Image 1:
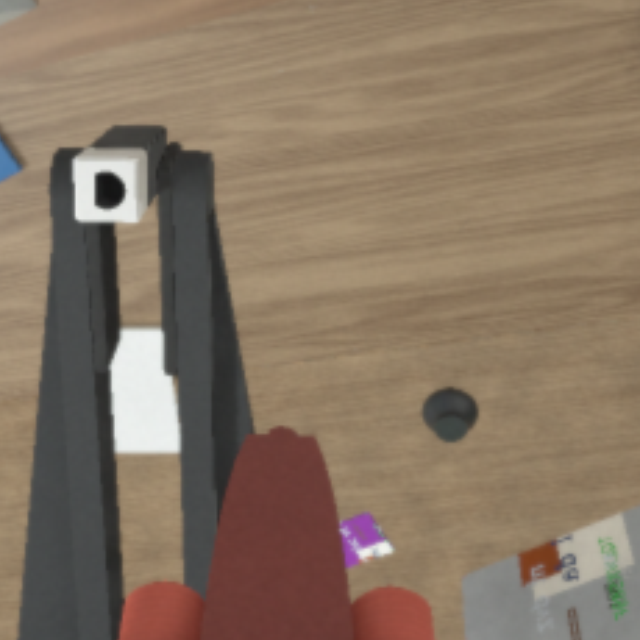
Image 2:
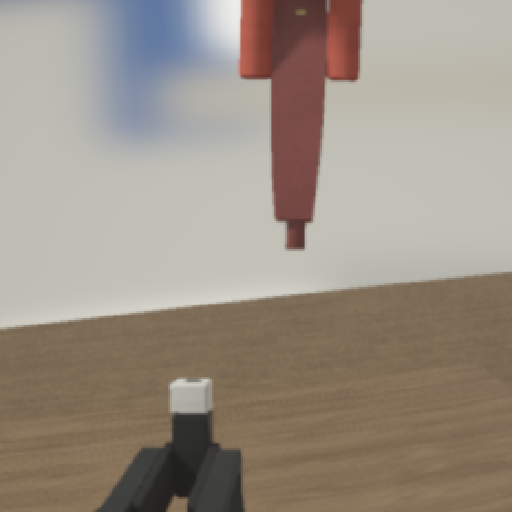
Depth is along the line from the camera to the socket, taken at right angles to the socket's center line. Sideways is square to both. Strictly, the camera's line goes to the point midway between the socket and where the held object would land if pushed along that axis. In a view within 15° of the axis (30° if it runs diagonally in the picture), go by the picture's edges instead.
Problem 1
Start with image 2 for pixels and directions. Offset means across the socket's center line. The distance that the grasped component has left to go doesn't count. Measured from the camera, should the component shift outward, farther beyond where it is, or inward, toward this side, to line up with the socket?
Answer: Outward

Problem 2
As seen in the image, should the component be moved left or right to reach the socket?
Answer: Left

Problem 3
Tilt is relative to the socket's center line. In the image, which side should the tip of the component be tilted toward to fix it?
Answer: Right

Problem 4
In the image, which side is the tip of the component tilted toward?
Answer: Left

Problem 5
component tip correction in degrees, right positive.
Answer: 2
